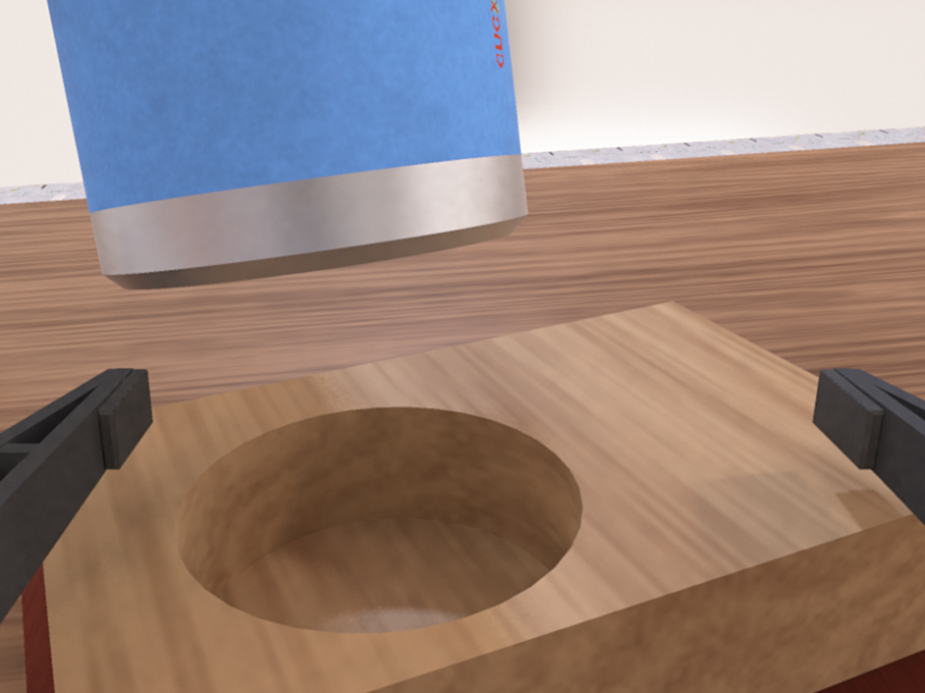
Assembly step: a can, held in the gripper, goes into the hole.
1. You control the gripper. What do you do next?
Tilt the can's top 4 deg right and 15 deg closer to the camera, pivoting on its leading end. Shift the can 5 mm right. Then guide it straight in.
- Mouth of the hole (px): x=379, y=498
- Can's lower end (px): x=321, y=257
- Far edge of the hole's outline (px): x=369, y=408
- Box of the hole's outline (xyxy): [175, 407, 581, 633]
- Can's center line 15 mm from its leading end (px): x=302, y=134
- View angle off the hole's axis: 58 deg
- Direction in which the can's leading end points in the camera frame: [0.13, 0.97, 0.19]
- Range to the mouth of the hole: 13.6 cm
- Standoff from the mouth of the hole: 36 mm
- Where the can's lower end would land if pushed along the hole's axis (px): x=343, y=502
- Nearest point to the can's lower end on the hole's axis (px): x=363, y=253
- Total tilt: 15 deg
